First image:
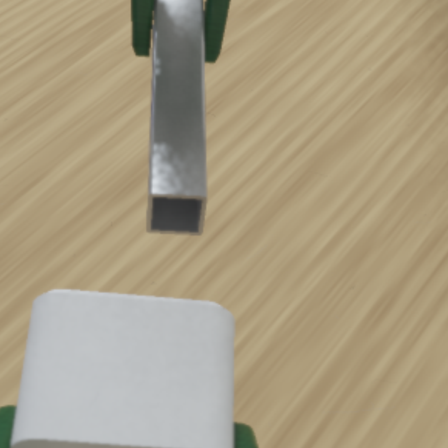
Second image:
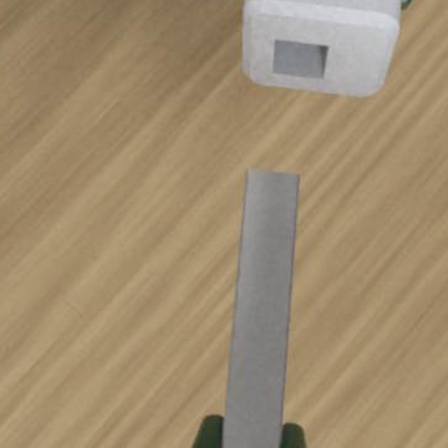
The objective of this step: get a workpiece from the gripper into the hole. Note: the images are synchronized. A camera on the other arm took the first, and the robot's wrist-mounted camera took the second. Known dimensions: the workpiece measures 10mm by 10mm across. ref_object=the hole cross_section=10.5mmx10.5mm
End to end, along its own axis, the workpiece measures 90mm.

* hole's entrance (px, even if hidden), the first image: (152, 340)
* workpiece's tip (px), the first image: (176, 214)
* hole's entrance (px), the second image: (299, 60)
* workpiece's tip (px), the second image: (271, 183)
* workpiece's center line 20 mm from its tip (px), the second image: (263, 283)
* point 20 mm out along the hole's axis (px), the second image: (290, 148)
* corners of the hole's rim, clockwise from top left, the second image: (274, 39), (329, 46), (323, 79), (272, 73)
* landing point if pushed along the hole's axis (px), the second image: (285, 63)
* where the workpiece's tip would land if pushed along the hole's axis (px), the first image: (168, 347)
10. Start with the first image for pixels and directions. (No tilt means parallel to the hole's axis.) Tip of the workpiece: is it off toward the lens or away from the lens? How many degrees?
Toward the lens, 3°
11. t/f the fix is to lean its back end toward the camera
true
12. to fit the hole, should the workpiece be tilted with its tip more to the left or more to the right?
left
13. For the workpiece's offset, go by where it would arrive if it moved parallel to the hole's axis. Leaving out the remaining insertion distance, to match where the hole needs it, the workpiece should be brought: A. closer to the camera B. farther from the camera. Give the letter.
A
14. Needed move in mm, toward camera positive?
2 mm
